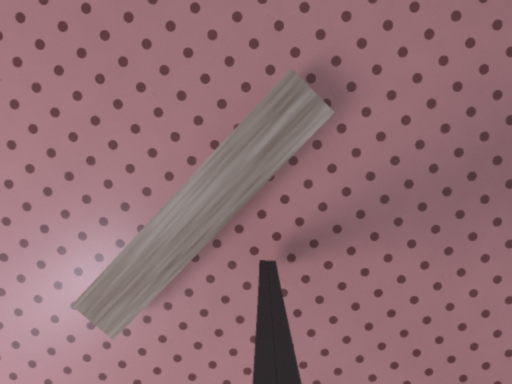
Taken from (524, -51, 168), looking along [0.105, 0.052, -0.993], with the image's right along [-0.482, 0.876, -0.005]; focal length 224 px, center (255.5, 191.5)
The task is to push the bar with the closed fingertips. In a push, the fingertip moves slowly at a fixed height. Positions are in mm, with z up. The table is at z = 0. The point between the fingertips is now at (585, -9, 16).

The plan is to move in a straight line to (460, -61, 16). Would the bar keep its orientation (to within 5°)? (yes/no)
no

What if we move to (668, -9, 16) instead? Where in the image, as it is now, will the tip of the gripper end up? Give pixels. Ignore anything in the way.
(213, 360)

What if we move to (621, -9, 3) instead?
(243, 300)

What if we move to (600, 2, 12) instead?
(270, 290)

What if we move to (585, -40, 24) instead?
(227, 253)

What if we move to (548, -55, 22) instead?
(234, 195)
